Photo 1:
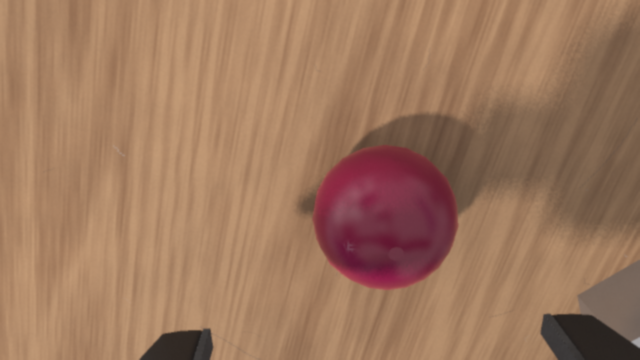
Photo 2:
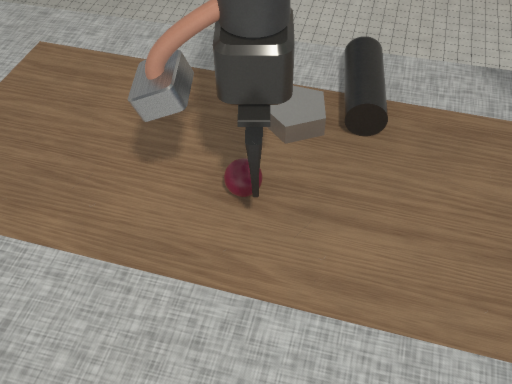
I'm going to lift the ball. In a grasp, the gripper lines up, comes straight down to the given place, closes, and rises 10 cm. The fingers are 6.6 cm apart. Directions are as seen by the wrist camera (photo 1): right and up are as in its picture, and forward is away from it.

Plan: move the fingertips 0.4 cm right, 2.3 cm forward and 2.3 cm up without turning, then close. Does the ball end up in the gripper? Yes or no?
Yes

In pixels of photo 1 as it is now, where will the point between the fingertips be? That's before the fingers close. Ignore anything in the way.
(382, 208)

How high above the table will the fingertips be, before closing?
1.4 cm

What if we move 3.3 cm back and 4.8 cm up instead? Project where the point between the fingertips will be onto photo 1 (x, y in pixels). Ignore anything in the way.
(408, 39)

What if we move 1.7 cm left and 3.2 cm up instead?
(290, 171)

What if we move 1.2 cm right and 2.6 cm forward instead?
(412, 296)

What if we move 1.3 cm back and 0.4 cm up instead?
(386, 334)
